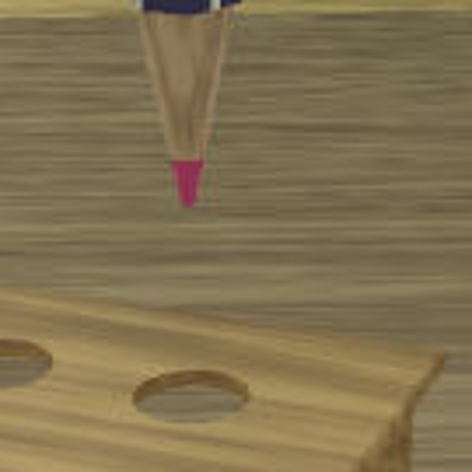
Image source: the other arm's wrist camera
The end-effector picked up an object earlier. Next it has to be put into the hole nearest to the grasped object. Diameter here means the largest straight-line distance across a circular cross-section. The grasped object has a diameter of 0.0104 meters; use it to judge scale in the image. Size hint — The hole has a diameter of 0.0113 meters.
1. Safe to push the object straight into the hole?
Yes. It's lined up and straight, so slide it straight in.
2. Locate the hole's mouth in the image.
(191, 396)
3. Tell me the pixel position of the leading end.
(187, 204)
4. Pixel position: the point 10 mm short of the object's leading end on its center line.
(185, 93)
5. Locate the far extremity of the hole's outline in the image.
(190, 370)
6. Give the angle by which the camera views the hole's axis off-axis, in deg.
64
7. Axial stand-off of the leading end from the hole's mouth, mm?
18.9 mm
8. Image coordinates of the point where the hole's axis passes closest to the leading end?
(187, 204)
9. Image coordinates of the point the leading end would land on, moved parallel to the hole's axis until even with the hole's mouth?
(191, 396)
